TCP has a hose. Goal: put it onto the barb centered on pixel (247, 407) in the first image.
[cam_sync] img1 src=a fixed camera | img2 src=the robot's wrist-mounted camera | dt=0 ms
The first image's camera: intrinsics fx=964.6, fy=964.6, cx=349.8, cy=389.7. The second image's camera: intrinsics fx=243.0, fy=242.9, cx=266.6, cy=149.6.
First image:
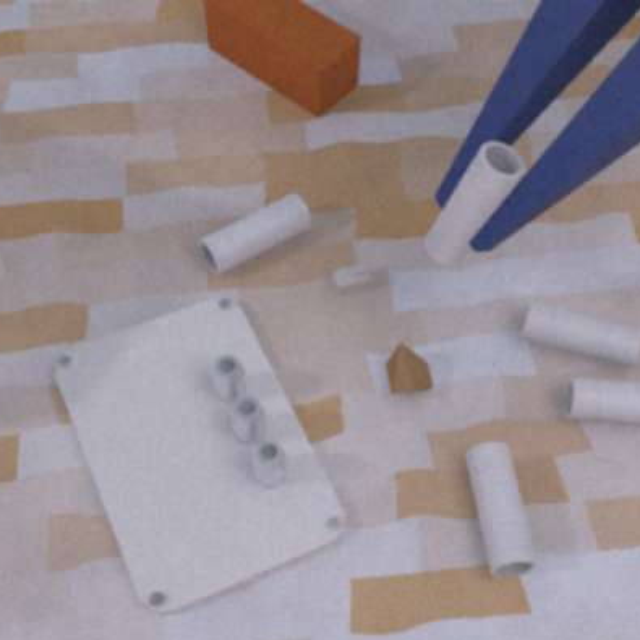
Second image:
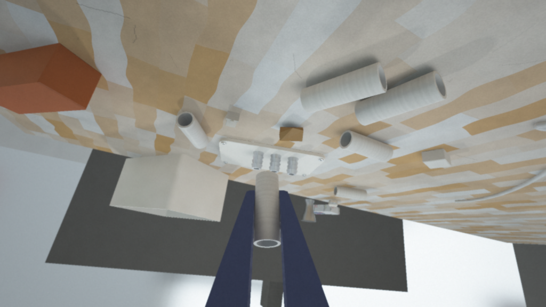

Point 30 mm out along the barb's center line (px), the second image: [270, 200]
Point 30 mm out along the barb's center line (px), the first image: [242, 362]
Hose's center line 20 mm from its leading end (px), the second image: [267, 204]
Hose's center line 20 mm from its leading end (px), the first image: [469, 211]

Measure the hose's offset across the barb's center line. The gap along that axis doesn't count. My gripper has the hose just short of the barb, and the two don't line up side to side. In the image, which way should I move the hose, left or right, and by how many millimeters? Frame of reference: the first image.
Left, 66 mm

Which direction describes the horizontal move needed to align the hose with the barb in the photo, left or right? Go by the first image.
Left
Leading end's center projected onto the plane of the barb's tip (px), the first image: [435, 297]

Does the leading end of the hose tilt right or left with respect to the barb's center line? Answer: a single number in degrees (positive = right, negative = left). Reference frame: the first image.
-17

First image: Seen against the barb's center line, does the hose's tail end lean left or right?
Right
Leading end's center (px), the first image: [444, 249]
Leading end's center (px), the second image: [267, 176]

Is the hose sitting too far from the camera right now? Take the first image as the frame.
Yes

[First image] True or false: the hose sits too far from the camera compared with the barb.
True
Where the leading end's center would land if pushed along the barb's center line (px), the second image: [272, 138]
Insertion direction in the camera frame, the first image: [-0.04, 0.50, 0.86]

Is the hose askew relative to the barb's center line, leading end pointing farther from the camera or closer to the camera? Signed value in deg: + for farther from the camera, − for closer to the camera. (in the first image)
-4
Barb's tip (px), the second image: [274, 171]
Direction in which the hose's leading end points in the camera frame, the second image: [0.00, -0.80, 0.61]

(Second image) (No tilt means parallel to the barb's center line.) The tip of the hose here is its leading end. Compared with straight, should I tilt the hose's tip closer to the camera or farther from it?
Closer to the camera.

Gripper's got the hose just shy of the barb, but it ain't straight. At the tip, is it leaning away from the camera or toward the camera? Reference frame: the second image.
Away
